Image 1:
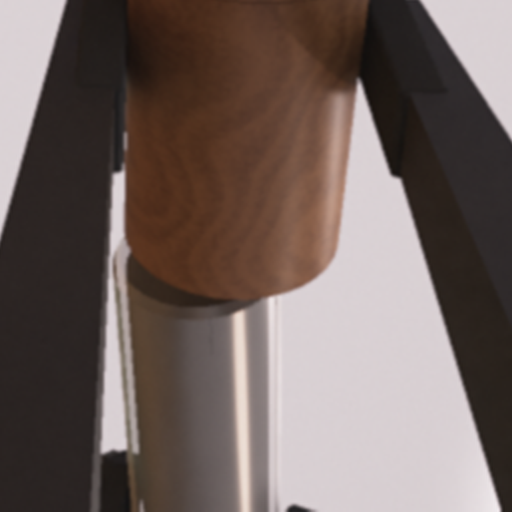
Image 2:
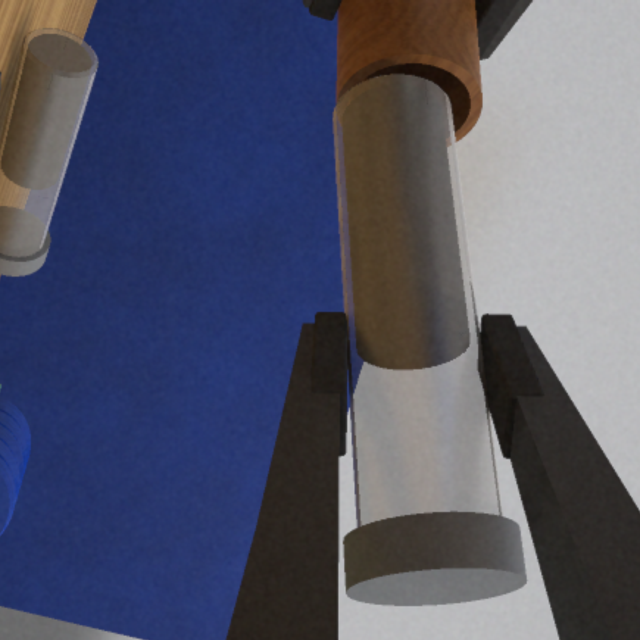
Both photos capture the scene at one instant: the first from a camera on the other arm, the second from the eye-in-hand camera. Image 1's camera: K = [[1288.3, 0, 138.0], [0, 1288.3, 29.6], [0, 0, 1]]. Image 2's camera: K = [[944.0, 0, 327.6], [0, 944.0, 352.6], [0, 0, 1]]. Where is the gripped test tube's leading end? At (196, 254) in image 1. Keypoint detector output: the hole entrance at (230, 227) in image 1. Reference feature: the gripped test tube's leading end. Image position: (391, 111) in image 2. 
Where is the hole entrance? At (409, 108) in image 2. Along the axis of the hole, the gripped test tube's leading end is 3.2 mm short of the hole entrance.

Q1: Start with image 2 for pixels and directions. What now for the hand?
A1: Swing the gripped test tube's tail end 3.3° left and 2.9° towards the camera, pivoting on its tip. Shift the gripped test tube 3 mm right and 3 mm away from the camera. Then push it straight in.
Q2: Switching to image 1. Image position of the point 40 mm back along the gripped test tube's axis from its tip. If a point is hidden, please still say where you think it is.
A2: (204, 475)
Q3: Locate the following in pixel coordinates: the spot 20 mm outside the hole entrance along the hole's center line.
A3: (222, 349)
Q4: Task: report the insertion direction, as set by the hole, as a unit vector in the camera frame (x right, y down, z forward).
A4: [0.02, -0.87, -0.49]
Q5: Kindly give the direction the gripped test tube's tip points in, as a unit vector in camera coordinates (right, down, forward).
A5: [-0.05, -0.86, -0.50]
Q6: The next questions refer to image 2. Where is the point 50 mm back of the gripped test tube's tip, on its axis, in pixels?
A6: (415, 365)
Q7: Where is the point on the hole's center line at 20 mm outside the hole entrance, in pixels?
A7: (411, 196)
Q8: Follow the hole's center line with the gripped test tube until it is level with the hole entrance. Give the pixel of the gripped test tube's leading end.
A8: (391, 97)
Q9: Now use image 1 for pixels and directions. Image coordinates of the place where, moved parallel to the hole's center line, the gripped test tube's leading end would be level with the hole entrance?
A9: (197, 234)
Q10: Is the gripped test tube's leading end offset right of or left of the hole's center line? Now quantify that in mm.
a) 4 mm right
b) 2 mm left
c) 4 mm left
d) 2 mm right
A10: c
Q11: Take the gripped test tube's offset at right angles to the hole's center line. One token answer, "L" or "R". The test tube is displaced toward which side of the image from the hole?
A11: L
